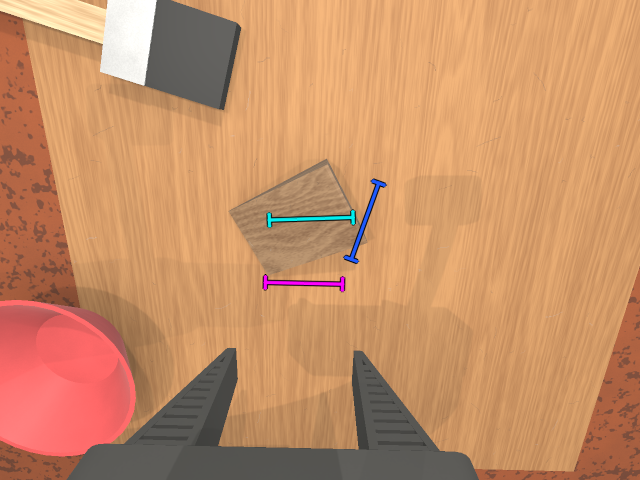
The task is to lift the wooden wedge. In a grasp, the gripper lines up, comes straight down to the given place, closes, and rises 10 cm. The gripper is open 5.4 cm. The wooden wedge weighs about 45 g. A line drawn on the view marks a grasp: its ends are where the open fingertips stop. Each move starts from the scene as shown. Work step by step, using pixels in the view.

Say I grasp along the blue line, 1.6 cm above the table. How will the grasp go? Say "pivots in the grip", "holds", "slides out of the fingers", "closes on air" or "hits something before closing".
Open fingertips: (351, 259) and (378, 183)
Way in: clear.
The fingers overlap it by 1.7 cm from their tips.
They meet a corner or a slope.
That's too steep for friction to hold.
Answer: slides out of the fingers

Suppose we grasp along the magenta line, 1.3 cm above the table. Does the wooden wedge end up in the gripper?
Open fingertips: (265, 282) and (342, 284)
Way in: clear.
Between the pads: nothing. They close 0.4 cm short of it.
Answer: No.
